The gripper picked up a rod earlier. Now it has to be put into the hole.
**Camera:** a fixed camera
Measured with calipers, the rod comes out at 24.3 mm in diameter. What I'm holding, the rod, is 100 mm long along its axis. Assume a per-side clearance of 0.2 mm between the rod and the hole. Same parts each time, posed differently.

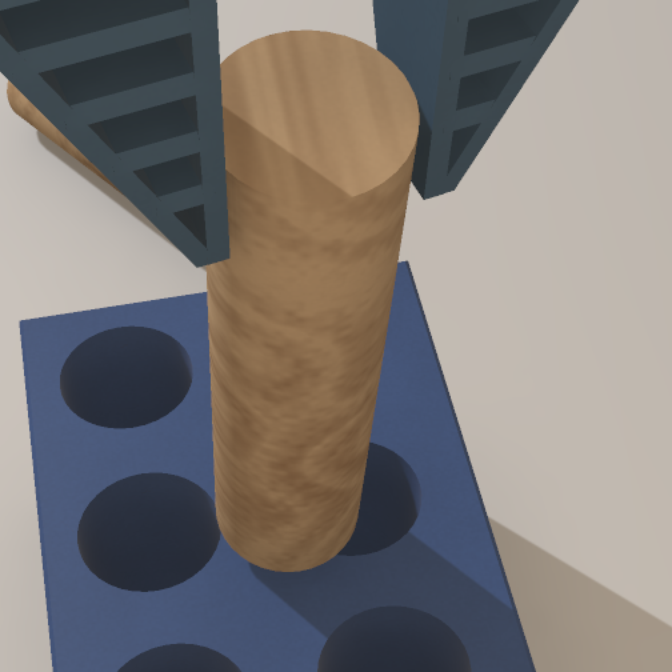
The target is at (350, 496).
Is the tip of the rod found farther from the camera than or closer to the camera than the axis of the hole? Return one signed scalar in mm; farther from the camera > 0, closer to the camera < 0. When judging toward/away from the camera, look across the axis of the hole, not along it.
-4.6

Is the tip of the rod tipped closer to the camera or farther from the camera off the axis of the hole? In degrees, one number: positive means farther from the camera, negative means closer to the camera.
10

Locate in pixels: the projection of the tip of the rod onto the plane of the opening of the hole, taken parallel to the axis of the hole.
(288, 520)

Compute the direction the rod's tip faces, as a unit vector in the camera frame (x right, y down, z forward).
[-0.05, 0.45, 0.89]

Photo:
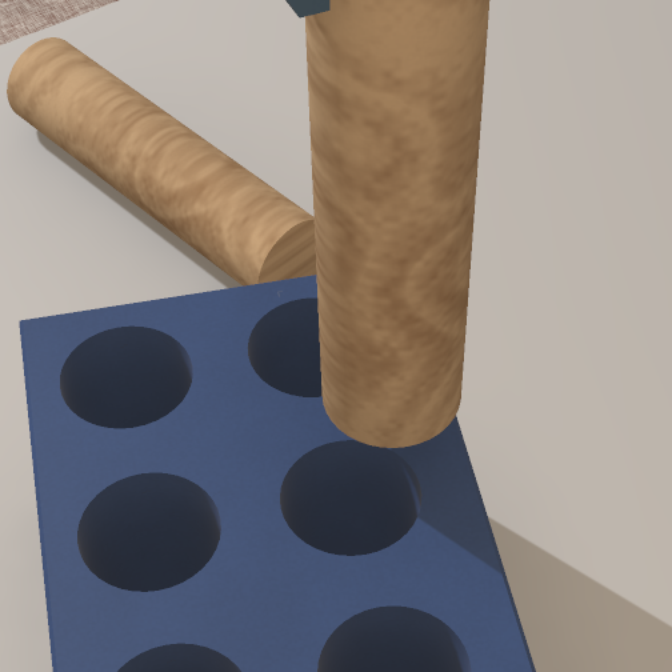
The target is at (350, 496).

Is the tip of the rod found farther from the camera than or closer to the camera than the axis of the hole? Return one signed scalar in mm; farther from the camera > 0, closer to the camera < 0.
15.1

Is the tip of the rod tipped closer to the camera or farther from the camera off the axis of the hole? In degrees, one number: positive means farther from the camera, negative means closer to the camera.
0

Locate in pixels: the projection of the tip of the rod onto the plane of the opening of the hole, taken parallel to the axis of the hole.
(390, 428)

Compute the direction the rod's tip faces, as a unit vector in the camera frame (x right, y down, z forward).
[0.02, 0.59, 0.81]

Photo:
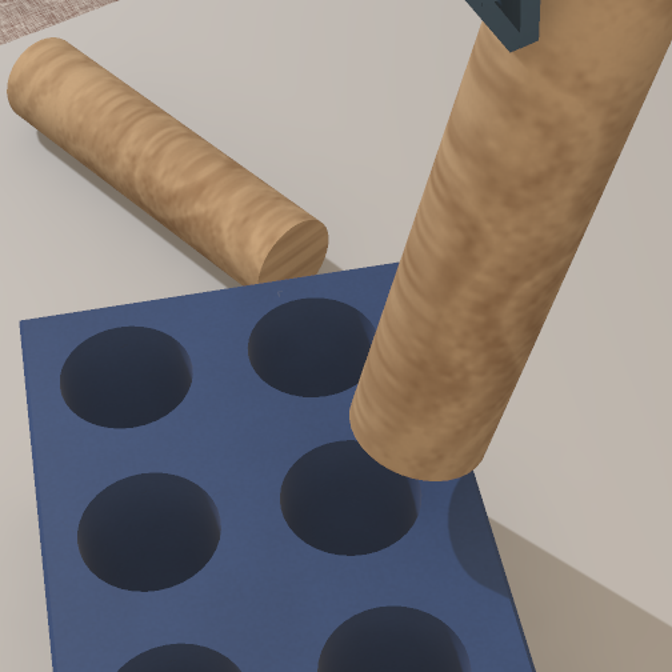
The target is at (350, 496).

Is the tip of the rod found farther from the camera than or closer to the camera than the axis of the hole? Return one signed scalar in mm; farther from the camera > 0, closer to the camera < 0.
6.1

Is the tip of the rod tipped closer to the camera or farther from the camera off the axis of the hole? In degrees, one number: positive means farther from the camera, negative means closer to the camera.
-6

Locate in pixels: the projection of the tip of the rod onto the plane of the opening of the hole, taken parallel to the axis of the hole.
(416, 469)

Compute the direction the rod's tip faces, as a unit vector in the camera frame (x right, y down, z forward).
[-0.23, 0.65, 0.73]

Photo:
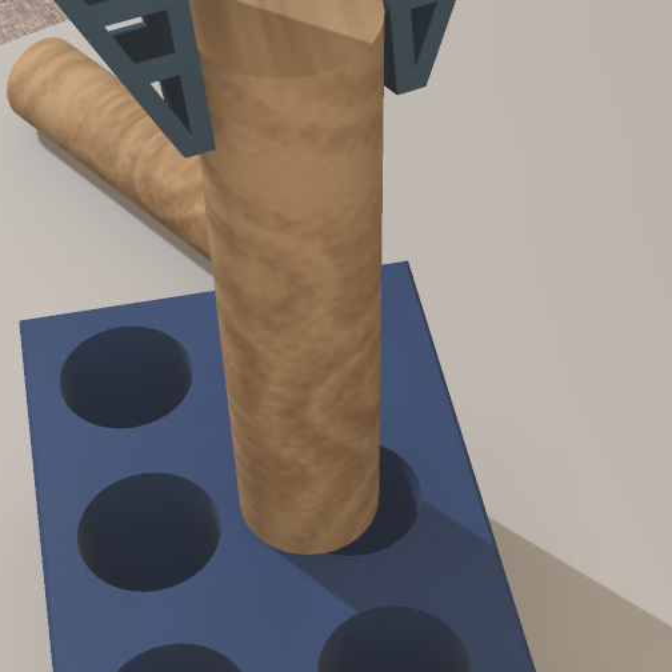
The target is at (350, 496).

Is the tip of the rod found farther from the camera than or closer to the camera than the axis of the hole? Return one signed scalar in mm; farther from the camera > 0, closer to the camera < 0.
0.2

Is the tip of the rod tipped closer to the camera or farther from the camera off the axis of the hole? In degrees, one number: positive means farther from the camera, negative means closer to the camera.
0

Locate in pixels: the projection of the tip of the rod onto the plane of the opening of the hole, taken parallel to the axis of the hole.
(309, 496)

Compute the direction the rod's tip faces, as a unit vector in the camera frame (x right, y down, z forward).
[0.02, 0.59, 0.81]

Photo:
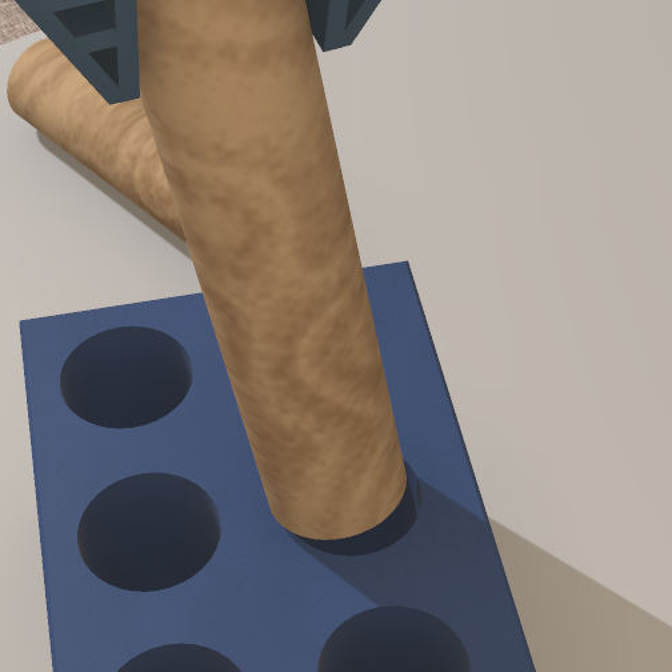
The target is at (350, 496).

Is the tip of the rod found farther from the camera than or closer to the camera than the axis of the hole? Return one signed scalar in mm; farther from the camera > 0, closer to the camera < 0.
0.1

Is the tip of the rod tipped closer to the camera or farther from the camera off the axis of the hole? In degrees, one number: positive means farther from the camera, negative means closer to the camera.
-8

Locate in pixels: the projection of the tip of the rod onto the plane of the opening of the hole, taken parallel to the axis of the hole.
(337, 496)

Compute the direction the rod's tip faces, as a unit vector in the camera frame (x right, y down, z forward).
[0.18, 0.68, 0.71]
